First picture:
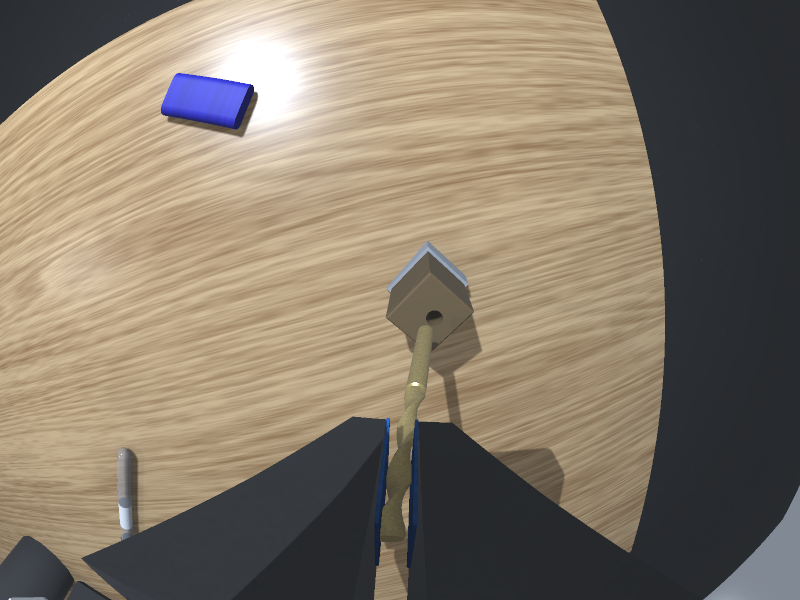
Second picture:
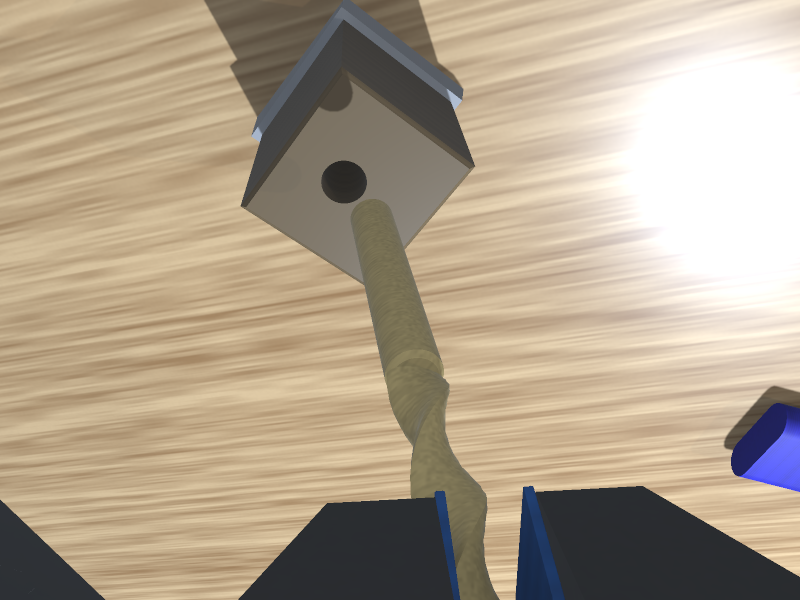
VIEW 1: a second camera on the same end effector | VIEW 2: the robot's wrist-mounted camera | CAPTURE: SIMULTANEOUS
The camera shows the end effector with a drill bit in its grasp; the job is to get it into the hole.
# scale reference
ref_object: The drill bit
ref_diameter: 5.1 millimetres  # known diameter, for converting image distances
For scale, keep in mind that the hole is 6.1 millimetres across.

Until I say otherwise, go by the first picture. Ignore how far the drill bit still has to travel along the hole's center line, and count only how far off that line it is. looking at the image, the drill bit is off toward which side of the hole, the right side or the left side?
the left side
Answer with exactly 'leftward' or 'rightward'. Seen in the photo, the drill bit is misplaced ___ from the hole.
leftward
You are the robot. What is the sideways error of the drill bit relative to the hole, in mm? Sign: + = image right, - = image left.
-3 mm
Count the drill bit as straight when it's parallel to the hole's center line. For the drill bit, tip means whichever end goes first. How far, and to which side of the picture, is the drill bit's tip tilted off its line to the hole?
5° to the right
